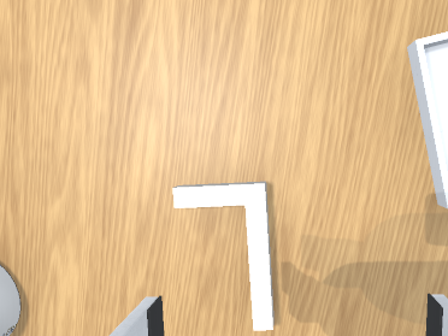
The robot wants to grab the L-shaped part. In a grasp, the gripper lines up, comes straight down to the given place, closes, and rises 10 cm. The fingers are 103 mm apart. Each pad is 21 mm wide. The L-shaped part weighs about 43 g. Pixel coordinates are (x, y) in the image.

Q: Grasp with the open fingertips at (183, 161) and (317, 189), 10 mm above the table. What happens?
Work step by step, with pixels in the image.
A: Way in: clear.
The fingers overlap it by 8 mm from their tips.
They meet a corner or a slope.
That's too steep for friction to hold.
Answer: It slips out as the fingers close.
